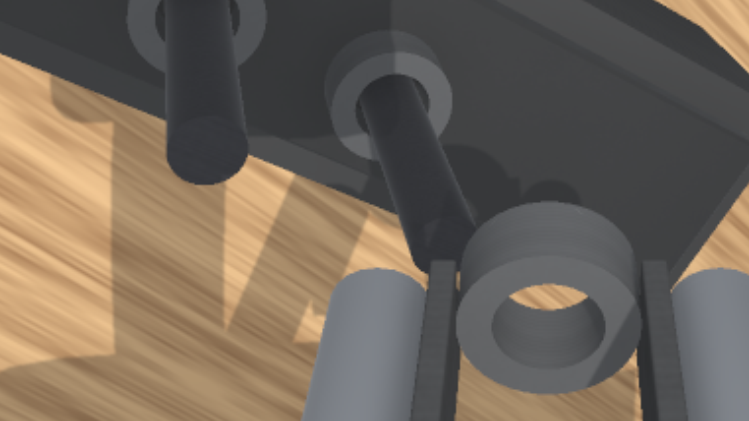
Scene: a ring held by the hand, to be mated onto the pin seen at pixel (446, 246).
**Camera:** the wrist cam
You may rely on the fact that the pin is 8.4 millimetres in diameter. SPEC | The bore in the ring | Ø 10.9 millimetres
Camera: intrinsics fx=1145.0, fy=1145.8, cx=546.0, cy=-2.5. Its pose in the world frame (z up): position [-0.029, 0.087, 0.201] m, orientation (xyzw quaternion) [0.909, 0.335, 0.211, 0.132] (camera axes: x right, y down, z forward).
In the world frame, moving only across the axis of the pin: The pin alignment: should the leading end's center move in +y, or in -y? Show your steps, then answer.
Move right ≈ -9.1 mm, along [0.46, 0.89, 0.00]
Move away from the camera ≈ 6.7 mm, along [0.89, -0.46, 0.00]
y: -9.1 × 0.89 + 6.7 × -0.46 = -11.2 mm
Answer: -y
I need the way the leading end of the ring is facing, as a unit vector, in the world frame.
[0.15, 0.27, -0.95]
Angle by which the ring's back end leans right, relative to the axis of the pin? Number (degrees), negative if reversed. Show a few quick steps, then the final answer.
Leading end at [548, 269]
10 mm back along its center line: [548, 342]
If it were straight, that would be at [580, 332]
The difference has a component of 32.9 px left
At about 10.74 px/mm, that's 32.9 / 10.74 = 3.1 mm
Its back end leans asin(3.1 / 10) = 18° that way, so its leading end points right
Answer: -18
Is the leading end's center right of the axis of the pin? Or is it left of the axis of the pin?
right
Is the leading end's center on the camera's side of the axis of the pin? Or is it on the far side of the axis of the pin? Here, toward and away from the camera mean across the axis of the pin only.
camera's side
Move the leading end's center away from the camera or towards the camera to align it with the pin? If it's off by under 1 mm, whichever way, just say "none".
away
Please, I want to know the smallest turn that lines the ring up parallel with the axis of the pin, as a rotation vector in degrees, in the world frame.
[-16, 9, 0]
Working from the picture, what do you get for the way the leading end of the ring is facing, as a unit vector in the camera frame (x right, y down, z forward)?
[0.00, -0.48, 0.88]
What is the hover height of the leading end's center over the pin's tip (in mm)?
19.5 mm
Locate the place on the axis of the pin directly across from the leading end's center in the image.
[487, 355]
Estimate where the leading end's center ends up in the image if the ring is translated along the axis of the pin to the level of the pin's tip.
[498, 170]
